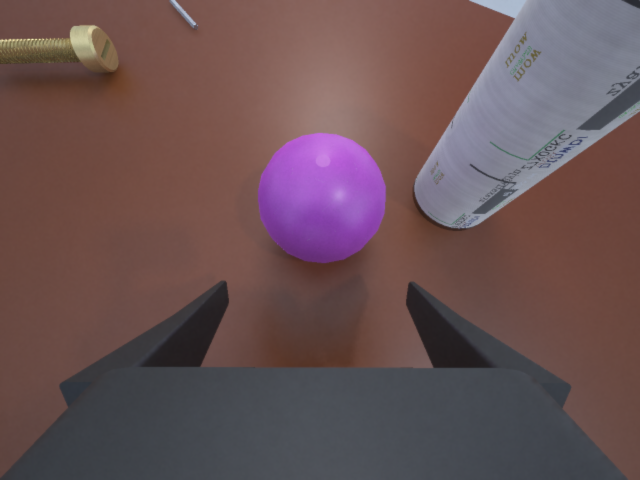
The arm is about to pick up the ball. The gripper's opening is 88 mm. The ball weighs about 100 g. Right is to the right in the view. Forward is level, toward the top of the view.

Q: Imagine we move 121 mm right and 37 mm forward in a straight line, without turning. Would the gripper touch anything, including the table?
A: Yes
